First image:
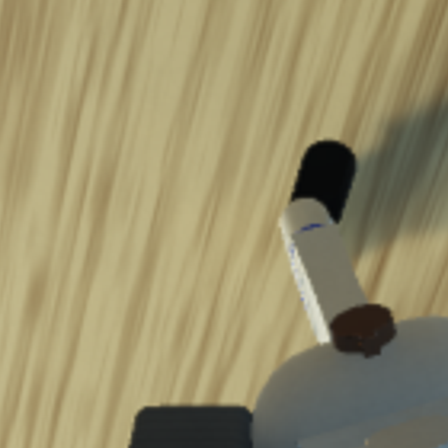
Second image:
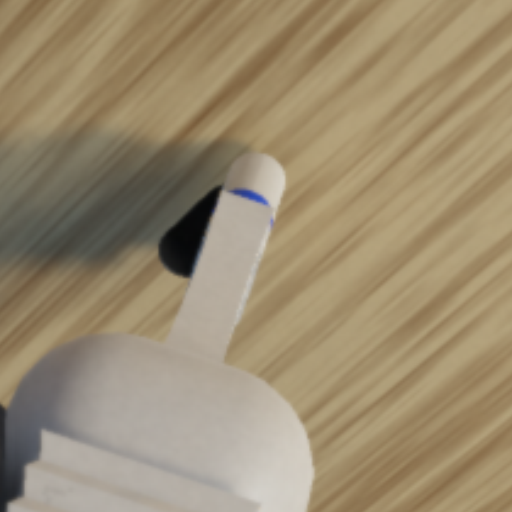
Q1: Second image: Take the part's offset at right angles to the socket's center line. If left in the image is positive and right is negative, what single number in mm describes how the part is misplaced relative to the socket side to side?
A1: -4.3 mm

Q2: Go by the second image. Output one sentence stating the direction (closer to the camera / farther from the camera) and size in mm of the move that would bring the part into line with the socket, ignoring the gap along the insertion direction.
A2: Move it 4.1 mm farther from the camera.

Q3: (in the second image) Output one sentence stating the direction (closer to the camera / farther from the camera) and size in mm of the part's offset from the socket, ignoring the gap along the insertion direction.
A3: The part is 4.1 mm closer to the camera.

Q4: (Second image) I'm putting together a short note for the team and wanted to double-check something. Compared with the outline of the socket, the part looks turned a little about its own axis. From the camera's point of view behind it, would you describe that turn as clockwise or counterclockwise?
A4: Counterclockwise

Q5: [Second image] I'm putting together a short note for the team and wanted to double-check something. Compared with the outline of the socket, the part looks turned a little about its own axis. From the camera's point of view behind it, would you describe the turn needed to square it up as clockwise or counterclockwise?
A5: Clockwise

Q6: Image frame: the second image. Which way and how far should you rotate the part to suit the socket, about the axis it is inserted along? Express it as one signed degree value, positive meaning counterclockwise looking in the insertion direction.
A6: -28°

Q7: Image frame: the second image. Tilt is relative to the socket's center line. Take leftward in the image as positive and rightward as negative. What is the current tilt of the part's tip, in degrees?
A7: -12°

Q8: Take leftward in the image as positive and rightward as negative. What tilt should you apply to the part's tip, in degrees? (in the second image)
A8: 12°
